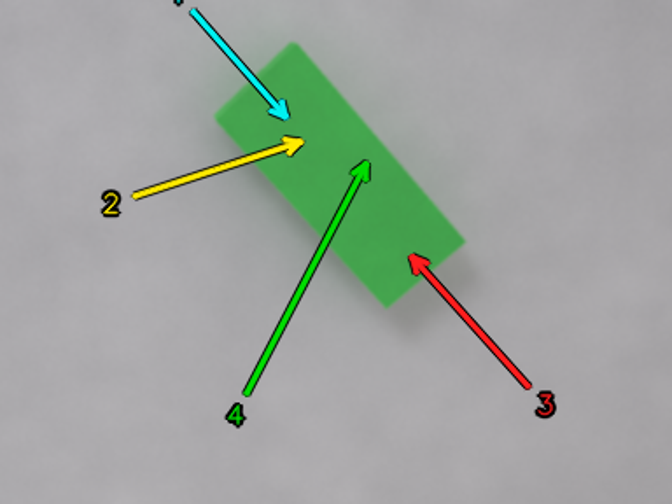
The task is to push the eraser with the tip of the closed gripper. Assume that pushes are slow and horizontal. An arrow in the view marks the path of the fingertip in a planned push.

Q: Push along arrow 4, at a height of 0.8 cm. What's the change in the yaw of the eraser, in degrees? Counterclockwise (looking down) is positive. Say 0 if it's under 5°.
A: 47
